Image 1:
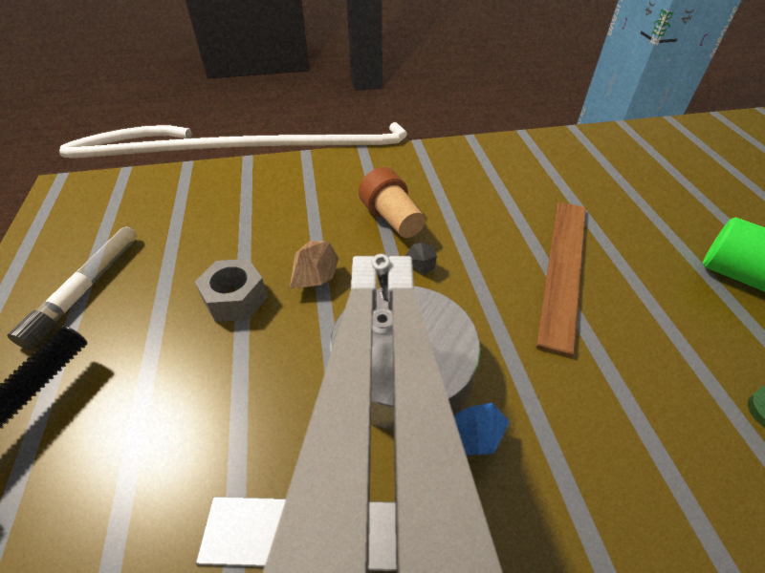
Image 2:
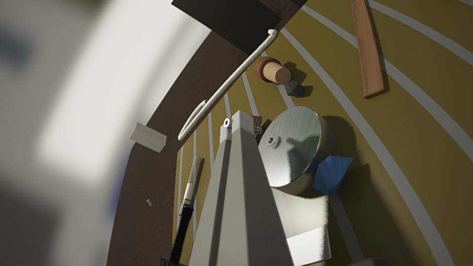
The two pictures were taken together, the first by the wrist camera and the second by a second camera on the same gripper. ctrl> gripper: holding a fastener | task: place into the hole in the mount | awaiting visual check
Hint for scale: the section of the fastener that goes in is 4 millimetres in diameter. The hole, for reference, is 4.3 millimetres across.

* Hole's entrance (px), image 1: (382, 318)
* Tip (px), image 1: (387, 297)
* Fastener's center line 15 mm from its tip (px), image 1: (383, 277)
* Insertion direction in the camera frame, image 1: [0.00, 0.68, 0.74]
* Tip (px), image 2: (259, 130)
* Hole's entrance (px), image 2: (270, 140)
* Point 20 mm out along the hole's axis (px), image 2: (248, 127)
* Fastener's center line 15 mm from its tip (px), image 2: (241, 126)
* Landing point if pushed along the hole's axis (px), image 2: (272, 138)
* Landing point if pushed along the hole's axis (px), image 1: (387, 317)

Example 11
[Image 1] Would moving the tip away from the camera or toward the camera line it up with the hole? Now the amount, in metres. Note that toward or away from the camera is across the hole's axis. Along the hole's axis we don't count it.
0.0005 m toward

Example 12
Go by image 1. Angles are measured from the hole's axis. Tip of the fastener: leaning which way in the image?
Right

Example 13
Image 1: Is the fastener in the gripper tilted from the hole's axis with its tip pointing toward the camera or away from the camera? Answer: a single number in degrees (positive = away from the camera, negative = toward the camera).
+14

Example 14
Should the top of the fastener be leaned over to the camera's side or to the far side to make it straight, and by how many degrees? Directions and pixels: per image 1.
To the far side, 14 degrees.
